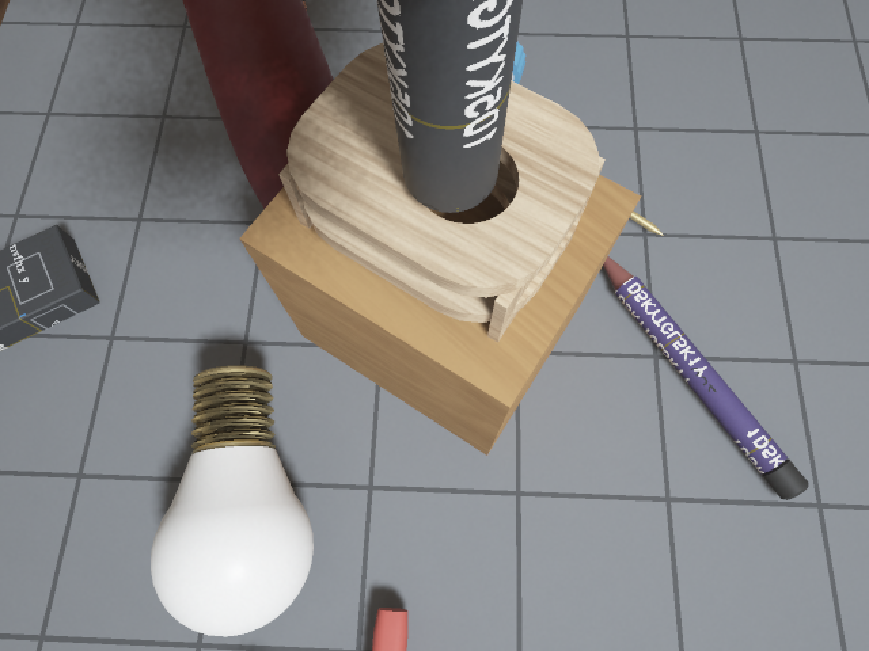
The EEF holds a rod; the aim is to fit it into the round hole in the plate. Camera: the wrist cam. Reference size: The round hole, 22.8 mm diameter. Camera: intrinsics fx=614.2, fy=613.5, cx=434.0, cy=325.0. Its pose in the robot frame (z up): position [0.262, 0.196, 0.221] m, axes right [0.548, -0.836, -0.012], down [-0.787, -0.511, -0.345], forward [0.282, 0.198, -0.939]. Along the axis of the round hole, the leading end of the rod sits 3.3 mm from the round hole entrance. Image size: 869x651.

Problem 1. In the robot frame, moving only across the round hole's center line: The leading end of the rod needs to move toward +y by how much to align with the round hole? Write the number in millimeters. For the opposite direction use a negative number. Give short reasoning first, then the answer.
Move to the right ≈ 3.6 mm, along [0.50, -0.86, 0.00]
Move further from the camera ≈ 0.8 mm, along [0.86, 0.50, 0.00]
y: 3.6 × -0.86 + 0.8 × 0.5 = -2.7 mm
Answer: -2.7
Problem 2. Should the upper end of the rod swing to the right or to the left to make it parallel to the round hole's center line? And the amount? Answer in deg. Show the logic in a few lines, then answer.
Tip at (450, 171)
30 mm back along its center line: (450, 80)
If it were straight, that would be at (452, 68)
The difference has a component of 1.9 px to the left
At about 5.98 px/mm, that's 1.9 / 5.98 = 0.3 mm
Its upper end leans asin(0.3 / 30) = 1° that way, so its tip points to the right
Answer: right, 1 degree
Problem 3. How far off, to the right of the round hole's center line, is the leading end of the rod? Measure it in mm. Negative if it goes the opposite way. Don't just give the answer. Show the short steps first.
Tip at (450, 171), round hole at (467, 178)
Gap along the axis ≈ 3.3 mm
Pushed straight in, it lands at (450, 180)
Its miss has a component of 16.7 px to the left
Scale that way ≈ 4.57 px/mm
Offset = 16.7 / 4.57 = 3.7 mm
Answer: -3.7
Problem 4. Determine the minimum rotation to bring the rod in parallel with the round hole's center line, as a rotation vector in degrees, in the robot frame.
[-2, 4, 0]
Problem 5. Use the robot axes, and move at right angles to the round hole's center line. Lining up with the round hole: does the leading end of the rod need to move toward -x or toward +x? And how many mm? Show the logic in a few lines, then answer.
Move to the right ≈ 3.6 mm, along [0.50, -0.86, 0.00]
Move further from the camera ≈ 0.8 mm, along [0.86, 0.50, 0.00]
x: 3.6 × 0.5 + 0.8 × 0.86 = 2.5 mm
Answer: +x, 2.5 mm
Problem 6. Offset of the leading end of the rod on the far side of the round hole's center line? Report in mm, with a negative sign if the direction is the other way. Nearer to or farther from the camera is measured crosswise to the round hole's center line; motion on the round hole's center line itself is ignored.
-0.8
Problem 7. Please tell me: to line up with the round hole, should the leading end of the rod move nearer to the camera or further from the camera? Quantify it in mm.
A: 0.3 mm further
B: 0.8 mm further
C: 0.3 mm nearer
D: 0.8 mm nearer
B
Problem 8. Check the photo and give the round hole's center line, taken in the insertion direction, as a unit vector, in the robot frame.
[0.00, 0.00, -1.00]
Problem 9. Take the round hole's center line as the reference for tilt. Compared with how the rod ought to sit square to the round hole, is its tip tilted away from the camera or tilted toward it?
Away from the camera
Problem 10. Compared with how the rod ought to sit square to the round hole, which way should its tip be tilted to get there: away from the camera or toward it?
Toward it
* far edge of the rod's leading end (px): (452, 134)
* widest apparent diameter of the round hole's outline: 104 px
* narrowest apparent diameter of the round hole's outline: 88 px
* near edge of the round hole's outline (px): (465, 223)
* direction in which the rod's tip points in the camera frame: [0.03, 0.27, 0.96]
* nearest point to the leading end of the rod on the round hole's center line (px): (467, 169)
